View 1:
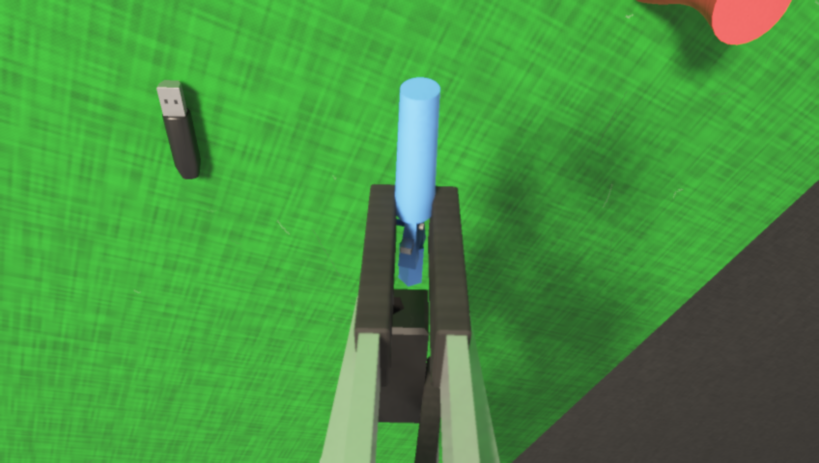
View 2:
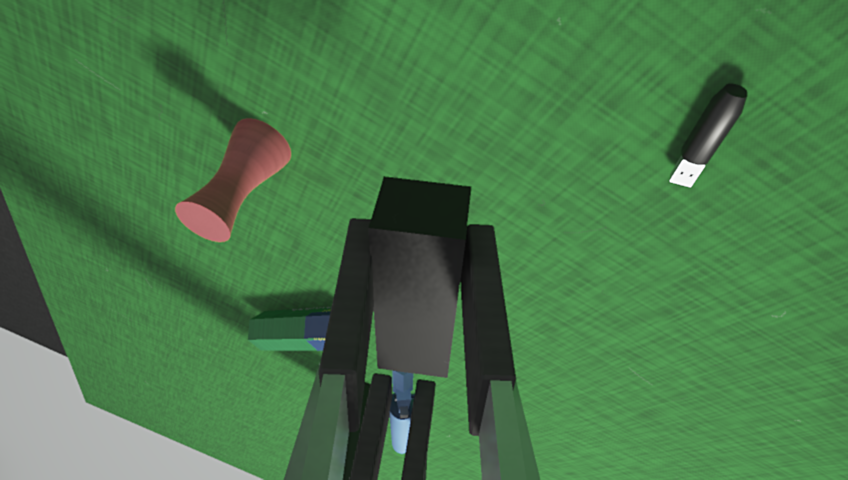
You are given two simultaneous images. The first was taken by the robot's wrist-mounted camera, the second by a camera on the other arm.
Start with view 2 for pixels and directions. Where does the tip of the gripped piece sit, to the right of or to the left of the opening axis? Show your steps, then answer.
Leading end at (402, 366), opening at (420, 347)
Gap along the axis ≈ 11.2 mm
Pushed straight in, it lands at (402, 344)
Its miss has a component of 17.3 px to the left
Scale that way ≈ 3.75 px/mm
Offset = 17.3 / 3.75 = 4.6 mm
So: Left
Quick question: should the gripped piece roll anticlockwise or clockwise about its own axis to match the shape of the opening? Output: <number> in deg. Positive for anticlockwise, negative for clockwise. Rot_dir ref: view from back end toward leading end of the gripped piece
14
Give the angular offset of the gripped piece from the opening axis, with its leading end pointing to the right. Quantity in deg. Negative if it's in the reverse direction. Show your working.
Leading end at (402, 366)
50 mm back along its center line: (402, 438)
If it were straight, that would be at (402, 438)
The difference has a component of 0.4 px to the left
At about 2.85 px/mm, that's 0.4 / 2.85 = 0.1 mm
Its back end leans asin(0.1 / 50) = 0° that way
So: 0
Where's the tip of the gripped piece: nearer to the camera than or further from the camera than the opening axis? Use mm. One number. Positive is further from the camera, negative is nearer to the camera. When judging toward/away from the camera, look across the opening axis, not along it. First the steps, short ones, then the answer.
View 2: leading end at (402, 366), opening at (420, 347)
View 1: leading end at (410, 277), opening at (392, 304)
Let g be the gap along the axis, d the offset away from view 2's camera, and s the offset to the right in view 2
s ≈ -4.6 mm
In view 2 it looks 5.3 mm out along the axis: 0.52 g - 0.85 d - 0.03 s = 5.3
In view 1 it looks 6.8 mm out along the axis: 0.6 g + 0.79 d + 0.13 s = 6.8
Solving: g = 11.3 mm, d = 0.8 mm
So: 0.8
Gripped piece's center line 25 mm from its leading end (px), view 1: (414, 203)
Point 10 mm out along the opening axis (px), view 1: (392, 281)
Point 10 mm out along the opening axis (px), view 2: (419, 366)
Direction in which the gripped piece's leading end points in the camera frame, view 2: [0.05, -0.68, -0.73]
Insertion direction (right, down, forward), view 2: [0.04, -0.68, -0.73]
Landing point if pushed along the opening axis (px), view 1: (409, 304)
